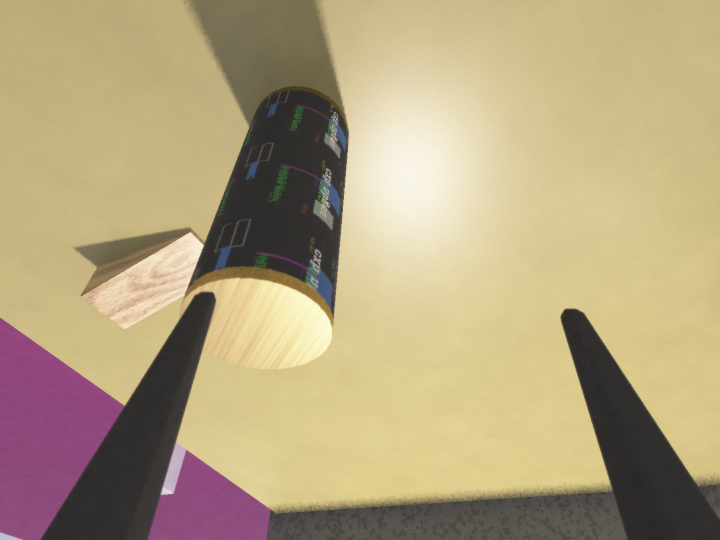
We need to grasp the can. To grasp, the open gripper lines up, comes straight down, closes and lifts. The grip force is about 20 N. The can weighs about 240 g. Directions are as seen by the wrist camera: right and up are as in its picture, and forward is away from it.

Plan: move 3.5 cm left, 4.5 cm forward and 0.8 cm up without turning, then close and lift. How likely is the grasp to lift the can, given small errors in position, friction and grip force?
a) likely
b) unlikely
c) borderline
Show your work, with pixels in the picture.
Open fingertips: (160, 269) and (417, 281)
Their height above the table: 11.1 cm
Way in: clear.
The fingers overlap it by 2.3 cm from their tips.
Width at the pads: 5.4 cm
Once gripped, the pads press on it about 5° from head-on.
Weight: about 240 g
Center of mass: (284, 209), 0.4 cm horizontally from the middle of where it's gripped
The pads can hold that.
Answer: a
